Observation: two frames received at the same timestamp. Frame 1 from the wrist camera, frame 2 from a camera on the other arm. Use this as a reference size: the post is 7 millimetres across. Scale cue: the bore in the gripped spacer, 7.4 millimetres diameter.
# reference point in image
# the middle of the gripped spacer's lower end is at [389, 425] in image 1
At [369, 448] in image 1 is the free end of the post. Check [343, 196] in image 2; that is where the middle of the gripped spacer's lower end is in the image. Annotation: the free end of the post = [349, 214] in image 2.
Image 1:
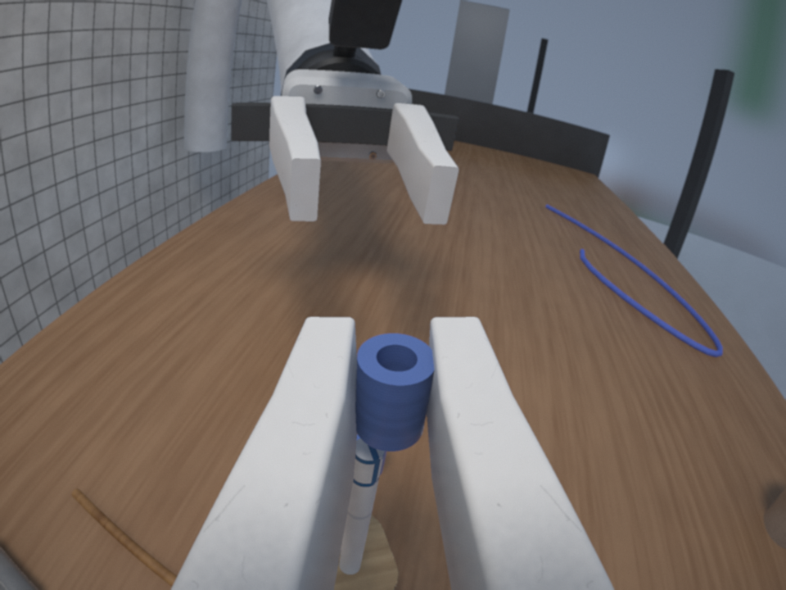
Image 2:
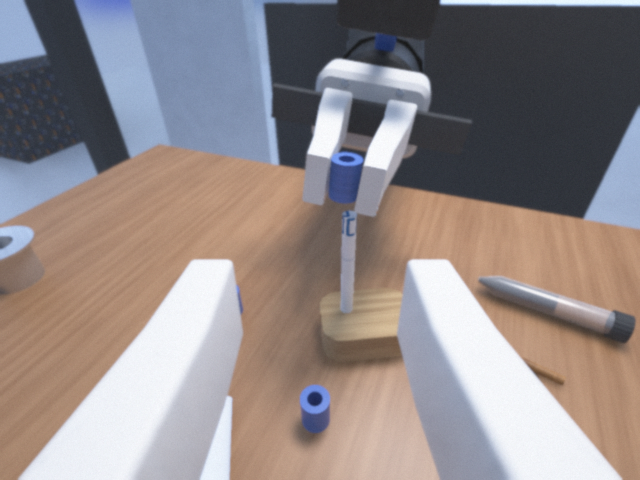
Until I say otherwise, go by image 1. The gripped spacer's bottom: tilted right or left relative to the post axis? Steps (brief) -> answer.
Bottom at [389, 425]
10 mm back along its center line: [393, 391]
If it were straight, that would be at [396, 390]
The difference has a component of 2.8 px left
At about 5.2 px/mm, that's 2.8 / 5.2 = 0.5 mm
Its top leans asin(0.5 / 10) = 3° that way, so its bottom points right
So: Right
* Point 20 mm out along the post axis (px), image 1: [379, 383]
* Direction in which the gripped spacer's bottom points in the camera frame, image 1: [-0.08, 0.84, 0.53]
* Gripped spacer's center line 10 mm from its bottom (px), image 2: [345, 176]
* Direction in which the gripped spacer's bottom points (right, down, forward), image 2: [-0.04, 0.81, 0.58]
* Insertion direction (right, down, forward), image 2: [0.02, 0.80, 0.60]
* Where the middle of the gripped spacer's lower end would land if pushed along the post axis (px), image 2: [343, 212]
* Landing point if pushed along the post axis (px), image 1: [383, 452]

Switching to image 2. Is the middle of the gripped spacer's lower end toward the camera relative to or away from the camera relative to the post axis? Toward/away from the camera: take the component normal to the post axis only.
Away
